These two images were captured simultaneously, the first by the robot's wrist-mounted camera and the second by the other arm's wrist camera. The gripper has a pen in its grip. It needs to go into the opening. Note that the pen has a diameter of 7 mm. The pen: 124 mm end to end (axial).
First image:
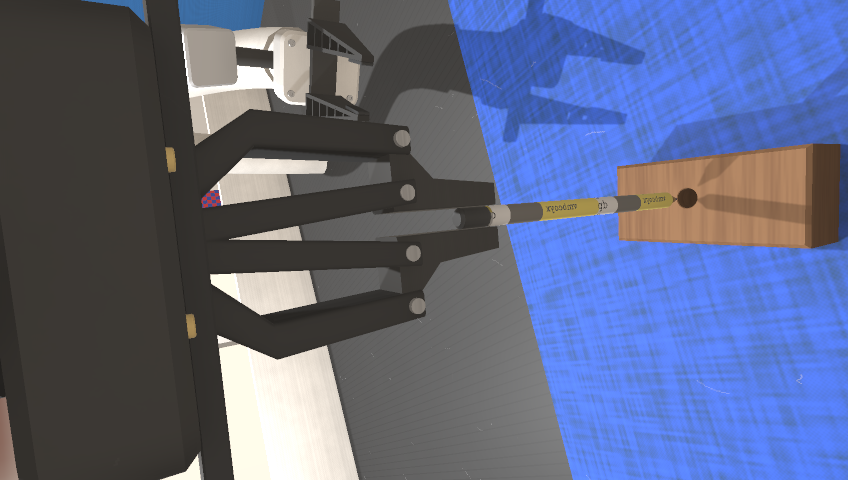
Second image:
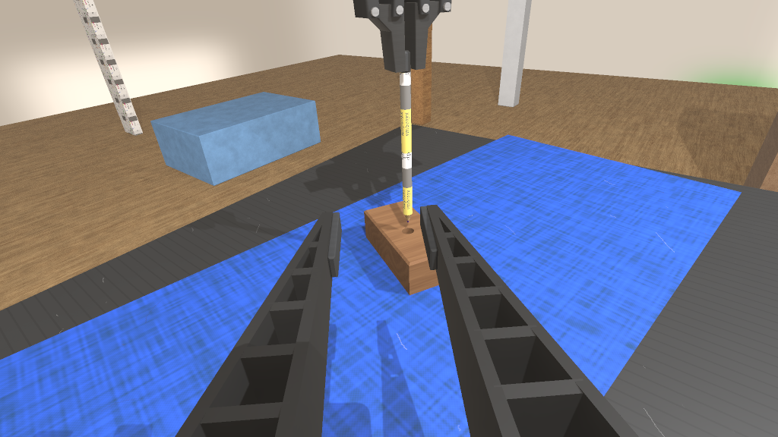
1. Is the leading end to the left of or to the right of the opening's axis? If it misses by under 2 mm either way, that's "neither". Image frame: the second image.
neither
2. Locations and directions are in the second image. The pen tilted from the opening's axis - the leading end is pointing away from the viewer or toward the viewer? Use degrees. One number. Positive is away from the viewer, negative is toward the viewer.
0
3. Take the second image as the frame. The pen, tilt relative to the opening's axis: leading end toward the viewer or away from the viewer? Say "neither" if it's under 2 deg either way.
neither
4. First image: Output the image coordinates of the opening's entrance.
(687, 198)
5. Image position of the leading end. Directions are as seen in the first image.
(676, 199)
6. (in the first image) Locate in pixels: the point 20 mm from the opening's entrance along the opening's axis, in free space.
(661, 200)
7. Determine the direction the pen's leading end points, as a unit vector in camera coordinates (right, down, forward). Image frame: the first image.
[0.85, -0.11, 0.51]
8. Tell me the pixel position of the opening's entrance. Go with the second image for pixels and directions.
(407, 230)
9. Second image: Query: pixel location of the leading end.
(407, 222)
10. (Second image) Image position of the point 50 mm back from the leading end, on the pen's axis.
(406, 162)
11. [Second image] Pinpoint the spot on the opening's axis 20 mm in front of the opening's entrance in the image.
(407, 208)
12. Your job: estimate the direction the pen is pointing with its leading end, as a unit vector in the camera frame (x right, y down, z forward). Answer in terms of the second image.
[0.04, 0.86, 0.51]
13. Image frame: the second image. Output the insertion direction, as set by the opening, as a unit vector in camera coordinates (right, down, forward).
[0.04, 0.86, 0.51]
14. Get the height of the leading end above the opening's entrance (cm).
0.78 cm
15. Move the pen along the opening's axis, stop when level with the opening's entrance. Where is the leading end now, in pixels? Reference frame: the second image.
(408, 230)
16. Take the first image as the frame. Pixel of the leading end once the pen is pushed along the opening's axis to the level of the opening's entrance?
(685, 198)
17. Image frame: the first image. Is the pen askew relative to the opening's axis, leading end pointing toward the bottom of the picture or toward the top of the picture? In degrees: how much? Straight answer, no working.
0 deg
